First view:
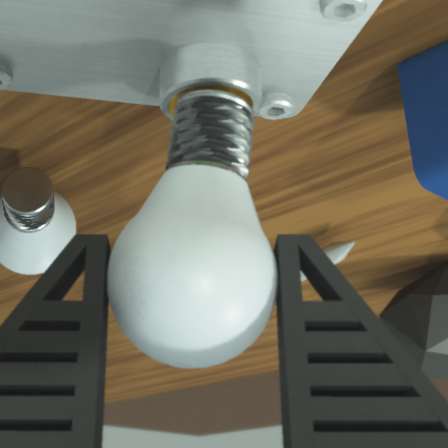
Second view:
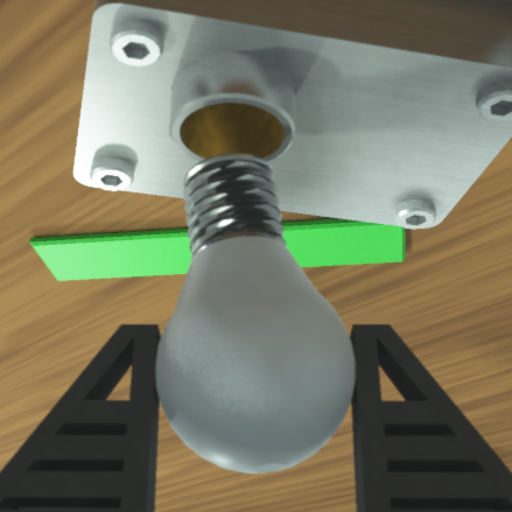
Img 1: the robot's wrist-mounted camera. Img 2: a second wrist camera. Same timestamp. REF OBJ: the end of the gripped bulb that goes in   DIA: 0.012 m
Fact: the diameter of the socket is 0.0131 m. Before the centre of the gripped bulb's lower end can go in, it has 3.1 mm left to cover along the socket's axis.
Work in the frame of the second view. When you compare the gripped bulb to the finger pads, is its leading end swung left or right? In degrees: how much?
Left, 8°

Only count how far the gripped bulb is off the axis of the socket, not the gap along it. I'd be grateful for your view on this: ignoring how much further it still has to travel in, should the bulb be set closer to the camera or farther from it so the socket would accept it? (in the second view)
closer

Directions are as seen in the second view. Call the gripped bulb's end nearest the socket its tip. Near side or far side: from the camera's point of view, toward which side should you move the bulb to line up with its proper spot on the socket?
Near side

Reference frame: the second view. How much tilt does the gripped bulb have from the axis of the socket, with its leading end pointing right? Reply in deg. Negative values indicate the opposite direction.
-8

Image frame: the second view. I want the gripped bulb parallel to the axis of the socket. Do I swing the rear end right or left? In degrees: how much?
Left, 8°
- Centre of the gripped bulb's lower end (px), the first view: (215, 108)
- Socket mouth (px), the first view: (210, 106)
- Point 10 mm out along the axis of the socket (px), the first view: (212, 165)
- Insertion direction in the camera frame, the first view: [-0.01, -0.88, 0.48]
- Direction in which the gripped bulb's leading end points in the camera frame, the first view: [0.14, -0.87, 0.48]
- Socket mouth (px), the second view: (232, 134)
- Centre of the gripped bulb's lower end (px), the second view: (228, 177)
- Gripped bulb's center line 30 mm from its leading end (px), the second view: (260, 405)
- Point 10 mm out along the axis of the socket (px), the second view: (230, 203)
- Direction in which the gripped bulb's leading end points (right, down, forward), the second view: [-0.13, -0.84, 0.53]
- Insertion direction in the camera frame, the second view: [0.02, -0.85, 0.53]
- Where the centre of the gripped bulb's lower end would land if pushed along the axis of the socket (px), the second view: (228, 156)
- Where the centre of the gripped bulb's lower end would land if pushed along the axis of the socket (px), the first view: (214, 90)
